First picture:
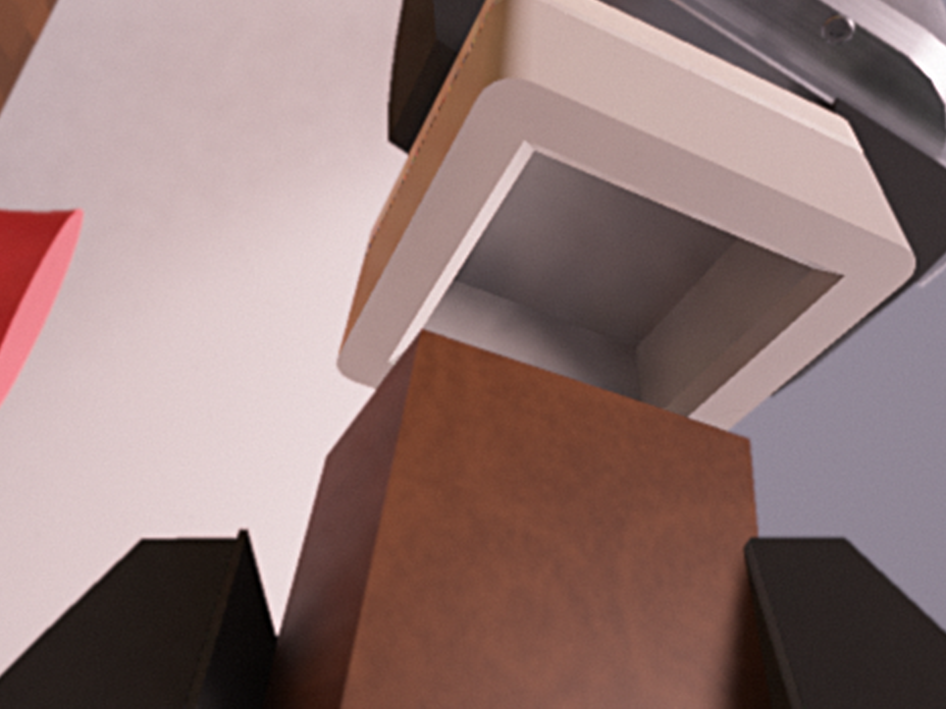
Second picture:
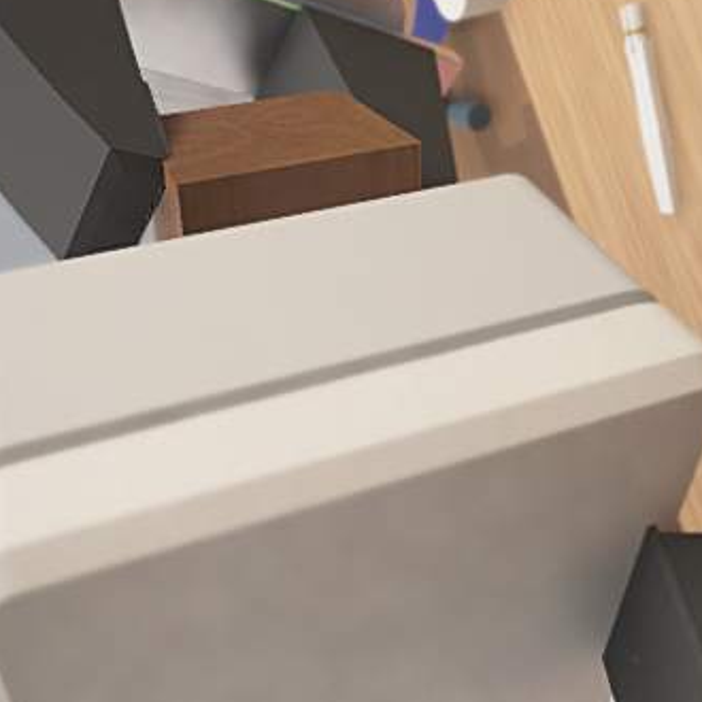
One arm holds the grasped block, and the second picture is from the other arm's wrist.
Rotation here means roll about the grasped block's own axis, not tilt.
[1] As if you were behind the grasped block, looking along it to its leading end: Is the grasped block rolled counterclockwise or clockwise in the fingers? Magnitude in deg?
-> 24° clockwise

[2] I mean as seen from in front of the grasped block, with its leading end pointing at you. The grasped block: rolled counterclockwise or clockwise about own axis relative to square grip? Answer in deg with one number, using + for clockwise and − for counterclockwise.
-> -24

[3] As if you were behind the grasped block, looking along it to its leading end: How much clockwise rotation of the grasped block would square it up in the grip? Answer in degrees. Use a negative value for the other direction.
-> -24

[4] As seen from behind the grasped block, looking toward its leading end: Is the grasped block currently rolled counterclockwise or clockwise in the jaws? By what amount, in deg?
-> 24° clockwise
